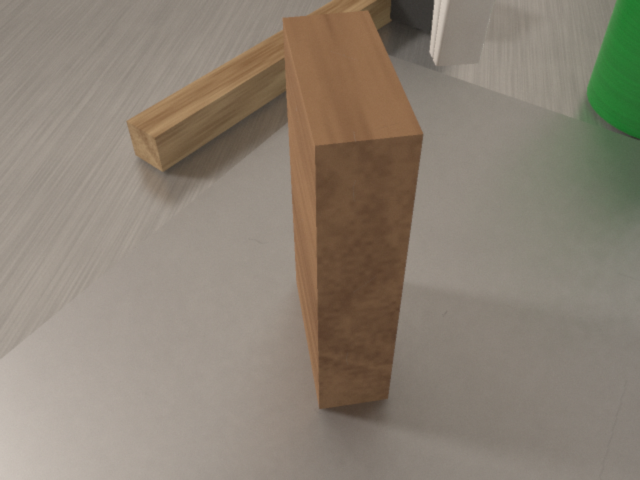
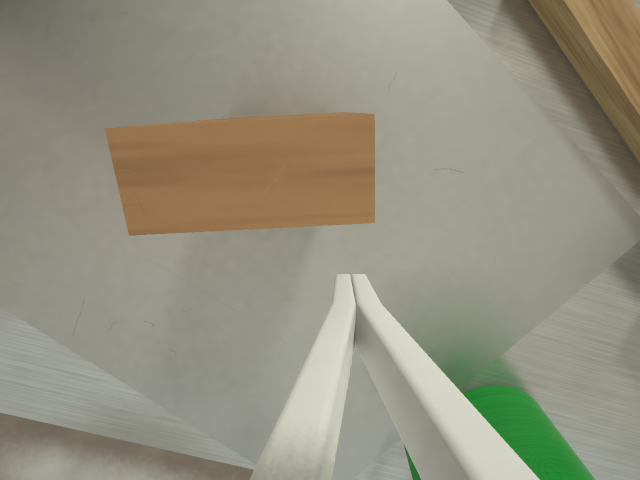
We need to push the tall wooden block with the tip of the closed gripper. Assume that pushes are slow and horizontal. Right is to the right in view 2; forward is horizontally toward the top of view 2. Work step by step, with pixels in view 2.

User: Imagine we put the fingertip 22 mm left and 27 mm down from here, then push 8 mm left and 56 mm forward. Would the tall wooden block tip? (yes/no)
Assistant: Center of mass: [273, 151]
Path: [287, 262] to [258, 105]
The push is 81 mm up, and the edge of the base is 15 mm past the center of mass.
Tipping takes table friction over about 0.2, and most tables have more.
Answer: yes
